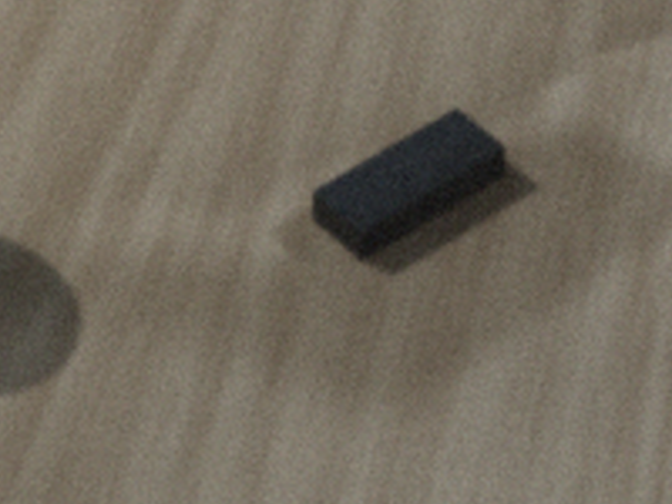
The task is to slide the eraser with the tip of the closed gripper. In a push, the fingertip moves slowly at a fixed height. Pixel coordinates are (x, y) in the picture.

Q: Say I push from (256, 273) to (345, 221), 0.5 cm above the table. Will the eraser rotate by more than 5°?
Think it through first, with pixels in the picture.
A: In the picture, it goes mostly right.
The center of mass is at (409, 183).
The push's line passes through the center of mass.
Pushing right, through the center of mass, slides it with almost no turn.
Answer: No
